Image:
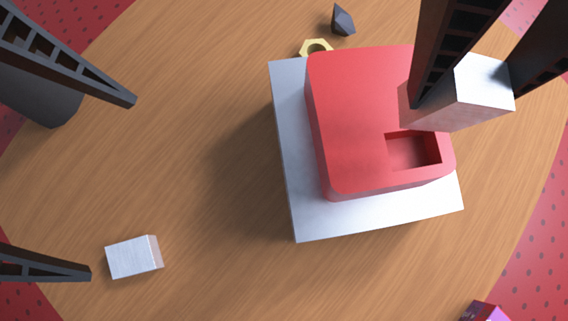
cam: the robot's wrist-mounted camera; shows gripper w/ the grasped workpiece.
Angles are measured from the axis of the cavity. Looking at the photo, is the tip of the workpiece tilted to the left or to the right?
To the left.
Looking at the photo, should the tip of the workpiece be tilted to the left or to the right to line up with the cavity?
To the right.
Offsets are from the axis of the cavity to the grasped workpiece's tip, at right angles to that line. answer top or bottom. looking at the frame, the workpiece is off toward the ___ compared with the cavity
top
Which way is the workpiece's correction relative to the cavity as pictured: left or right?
Right
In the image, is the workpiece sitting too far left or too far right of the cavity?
Left
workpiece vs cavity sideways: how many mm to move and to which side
5 mm, right
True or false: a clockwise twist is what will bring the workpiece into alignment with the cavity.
False
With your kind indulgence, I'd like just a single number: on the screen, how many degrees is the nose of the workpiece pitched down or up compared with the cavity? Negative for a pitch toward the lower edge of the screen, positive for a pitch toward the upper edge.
+6.9°
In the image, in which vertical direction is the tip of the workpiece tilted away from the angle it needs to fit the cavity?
Up
